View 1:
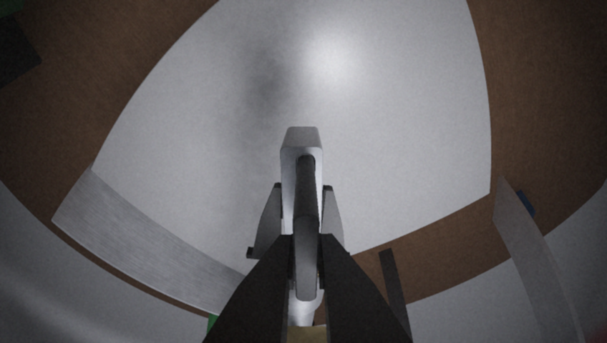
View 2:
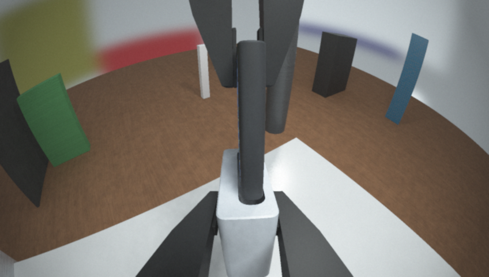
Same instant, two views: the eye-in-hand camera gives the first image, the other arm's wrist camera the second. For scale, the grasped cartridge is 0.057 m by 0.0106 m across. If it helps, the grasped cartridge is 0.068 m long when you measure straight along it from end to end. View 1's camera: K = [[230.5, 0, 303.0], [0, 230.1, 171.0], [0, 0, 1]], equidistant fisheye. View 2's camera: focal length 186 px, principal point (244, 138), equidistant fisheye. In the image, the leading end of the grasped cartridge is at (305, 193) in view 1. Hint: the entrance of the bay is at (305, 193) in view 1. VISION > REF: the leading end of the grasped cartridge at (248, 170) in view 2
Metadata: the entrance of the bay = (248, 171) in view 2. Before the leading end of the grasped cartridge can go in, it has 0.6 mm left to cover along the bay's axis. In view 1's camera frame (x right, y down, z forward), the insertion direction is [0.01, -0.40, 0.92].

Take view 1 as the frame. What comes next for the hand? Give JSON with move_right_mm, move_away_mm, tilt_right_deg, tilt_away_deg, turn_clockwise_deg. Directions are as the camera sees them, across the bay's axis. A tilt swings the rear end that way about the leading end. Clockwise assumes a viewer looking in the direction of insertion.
{"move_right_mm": -0.1, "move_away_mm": 0.6, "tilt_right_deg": 0, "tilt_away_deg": 0, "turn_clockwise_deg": 0}

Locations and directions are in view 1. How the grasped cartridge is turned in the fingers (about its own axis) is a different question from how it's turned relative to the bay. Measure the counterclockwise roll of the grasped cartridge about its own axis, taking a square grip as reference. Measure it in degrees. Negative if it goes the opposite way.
-1

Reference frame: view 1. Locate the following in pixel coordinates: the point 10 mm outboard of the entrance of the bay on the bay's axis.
(305, 201)

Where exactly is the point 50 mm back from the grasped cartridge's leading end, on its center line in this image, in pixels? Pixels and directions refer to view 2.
(247, 84)

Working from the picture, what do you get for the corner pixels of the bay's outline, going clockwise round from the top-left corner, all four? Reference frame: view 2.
(236, 150), (254, 150), (266, 203), (238, 205)

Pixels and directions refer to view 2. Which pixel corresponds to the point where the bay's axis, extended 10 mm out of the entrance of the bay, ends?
(248, 156)

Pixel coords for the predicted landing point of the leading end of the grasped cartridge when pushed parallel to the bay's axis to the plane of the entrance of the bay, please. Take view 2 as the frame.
(248, 171)

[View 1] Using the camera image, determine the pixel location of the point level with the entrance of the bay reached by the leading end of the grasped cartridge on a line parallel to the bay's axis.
(305, 193)
